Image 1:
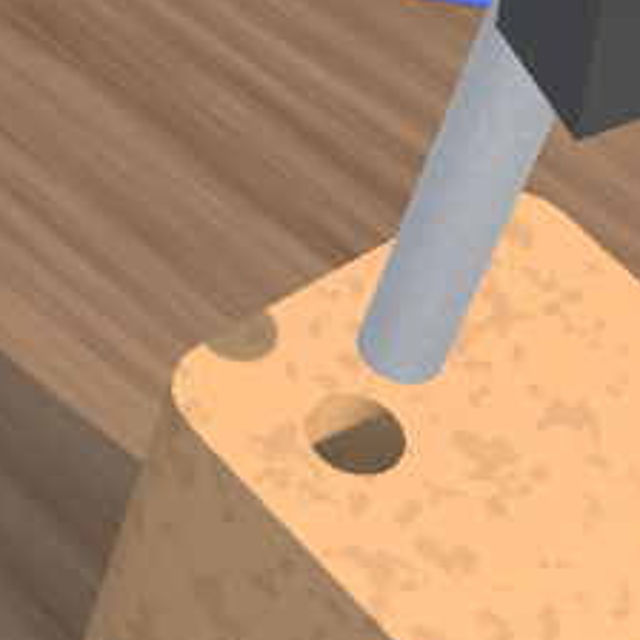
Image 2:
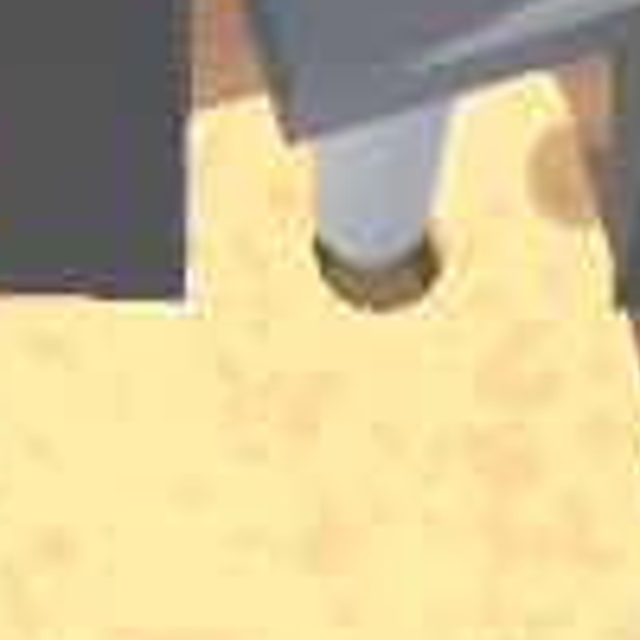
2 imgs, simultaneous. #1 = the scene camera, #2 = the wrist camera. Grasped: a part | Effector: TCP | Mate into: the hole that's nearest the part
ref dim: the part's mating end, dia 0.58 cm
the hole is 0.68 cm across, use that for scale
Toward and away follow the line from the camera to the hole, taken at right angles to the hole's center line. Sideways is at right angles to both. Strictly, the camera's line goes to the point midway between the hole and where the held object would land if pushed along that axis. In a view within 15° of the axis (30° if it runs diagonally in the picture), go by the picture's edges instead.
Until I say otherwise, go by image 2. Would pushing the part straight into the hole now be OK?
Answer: Not yet. Shift the part 0.8 mm to the right. Then guide it straight in.
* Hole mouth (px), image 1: (355, 434)
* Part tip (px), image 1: (400, 348)
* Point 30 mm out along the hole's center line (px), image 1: (484, 128)
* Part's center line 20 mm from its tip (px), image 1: (490, 136)
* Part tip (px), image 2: (370, 205)
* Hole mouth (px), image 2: (380, 246)
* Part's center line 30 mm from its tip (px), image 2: (392, 47)
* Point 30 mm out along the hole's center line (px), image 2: (402, 111)
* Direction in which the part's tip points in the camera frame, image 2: [-0.02, 0.03, 1.00]
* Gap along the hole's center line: 10.2 mm
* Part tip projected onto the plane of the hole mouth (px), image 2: (364, 245)
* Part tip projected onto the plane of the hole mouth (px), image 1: (360, 443)

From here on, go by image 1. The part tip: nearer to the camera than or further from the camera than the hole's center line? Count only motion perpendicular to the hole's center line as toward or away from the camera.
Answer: Nearer
